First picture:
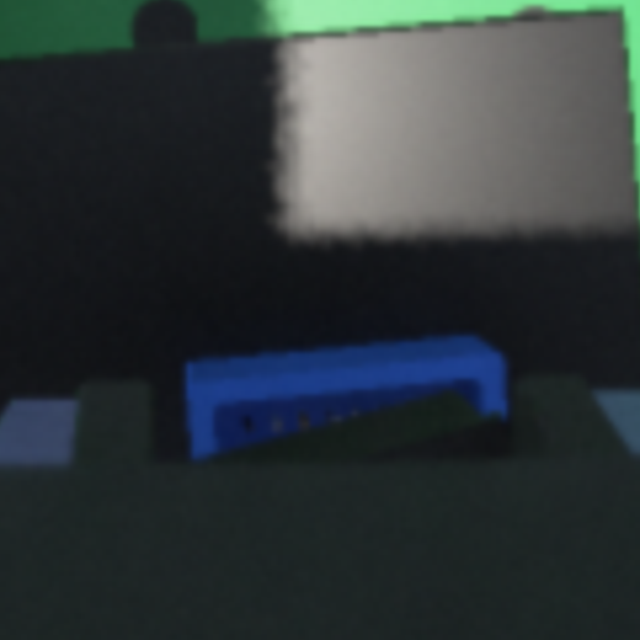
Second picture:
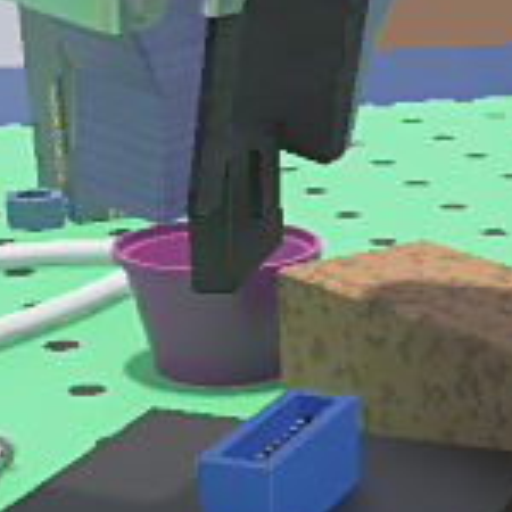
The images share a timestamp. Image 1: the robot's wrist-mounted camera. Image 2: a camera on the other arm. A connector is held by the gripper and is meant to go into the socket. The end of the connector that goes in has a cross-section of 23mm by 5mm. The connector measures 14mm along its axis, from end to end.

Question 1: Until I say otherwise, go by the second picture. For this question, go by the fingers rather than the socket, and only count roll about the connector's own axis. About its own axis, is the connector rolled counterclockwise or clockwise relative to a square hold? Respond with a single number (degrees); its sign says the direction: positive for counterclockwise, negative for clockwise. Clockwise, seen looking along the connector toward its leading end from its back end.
15
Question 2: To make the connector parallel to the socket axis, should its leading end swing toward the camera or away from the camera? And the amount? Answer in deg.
0°
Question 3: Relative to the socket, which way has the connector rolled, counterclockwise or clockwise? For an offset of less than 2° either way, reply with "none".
Counterclockwise
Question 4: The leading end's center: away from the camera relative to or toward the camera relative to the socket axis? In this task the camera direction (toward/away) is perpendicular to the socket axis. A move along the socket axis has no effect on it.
Toward
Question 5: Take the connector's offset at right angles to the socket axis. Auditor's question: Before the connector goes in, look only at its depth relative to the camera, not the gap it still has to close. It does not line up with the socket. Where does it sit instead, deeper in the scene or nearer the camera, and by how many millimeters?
Nearer the camera, 3.7 mm
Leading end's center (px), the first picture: (315, 458)
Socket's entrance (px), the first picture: (350, 423)
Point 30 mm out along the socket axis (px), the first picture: (401, 506)
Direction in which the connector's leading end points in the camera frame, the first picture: [0.00, 0.00, 1.00]
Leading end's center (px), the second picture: (240, 266)
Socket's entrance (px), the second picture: (280, 426)
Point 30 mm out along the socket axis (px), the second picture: (268, 175)
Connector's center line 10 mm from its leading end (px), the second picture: (235, 177)
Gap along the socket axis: 0.0206 m
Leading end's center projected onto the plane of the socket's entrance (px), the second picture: (250, 437)
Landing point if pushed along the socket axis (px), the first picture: (292, 408)
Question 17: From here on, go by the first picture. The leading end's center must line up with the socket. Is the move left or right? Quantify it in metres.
Right, 0.0051 m
